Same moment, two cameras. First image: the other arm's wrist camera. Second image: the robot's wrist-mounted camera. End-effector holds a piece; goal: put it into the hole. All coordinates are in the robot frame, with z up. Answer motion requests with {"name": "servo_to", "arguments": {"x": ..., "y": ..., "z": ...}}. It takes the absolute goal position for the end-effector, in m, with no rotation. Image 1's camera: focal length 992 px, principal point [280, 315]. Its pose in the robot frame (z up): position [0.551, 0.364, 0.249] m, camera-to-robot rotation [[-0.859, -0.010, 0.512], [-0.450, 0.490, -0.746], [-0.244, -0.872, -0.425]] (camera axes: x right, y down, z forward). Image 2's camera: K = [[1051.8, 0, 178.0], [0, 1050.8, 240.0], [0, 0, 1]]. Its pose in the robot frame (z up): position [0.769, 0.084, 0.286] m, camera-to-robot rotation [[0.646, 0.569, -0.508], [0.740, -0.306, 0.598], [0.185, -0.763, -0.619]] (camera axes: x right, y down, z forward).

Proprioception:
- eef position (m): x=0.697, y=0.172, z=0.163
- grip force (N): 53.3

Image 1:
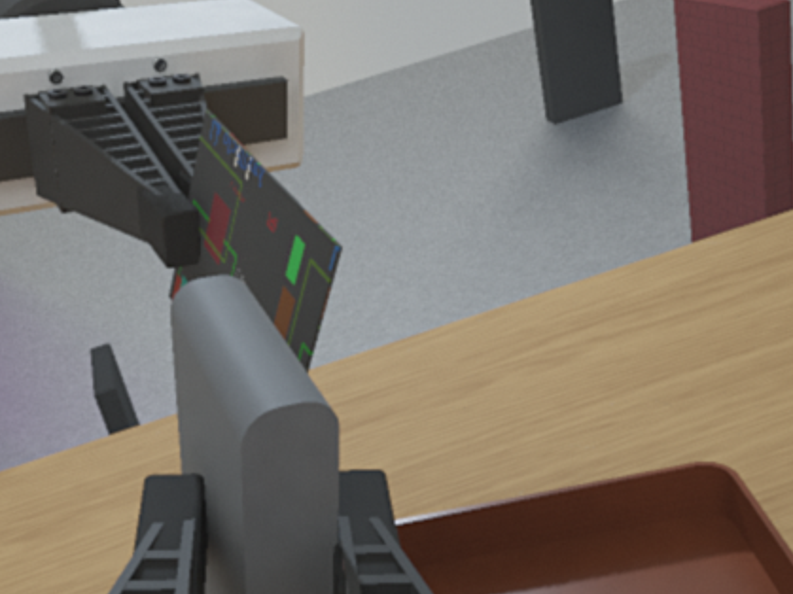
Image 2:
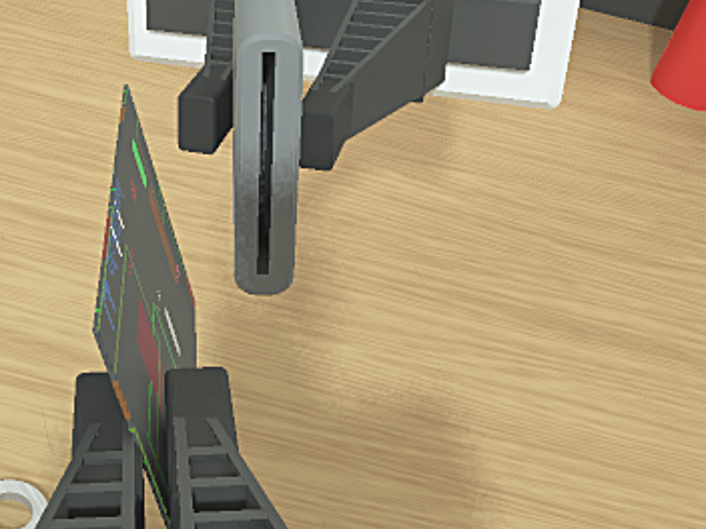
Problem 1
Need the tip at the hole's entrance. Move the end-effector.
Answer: {"name": "servo_to", "arguments": {"x": 0.703, "y": 0.198, "z": 0.166}}
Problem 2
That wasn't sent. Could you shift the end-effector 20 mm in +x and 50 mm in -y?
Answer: {"name": "servo_to", "arguments": {"x": 0.717, "y": 0.122, "z": 0.163}}
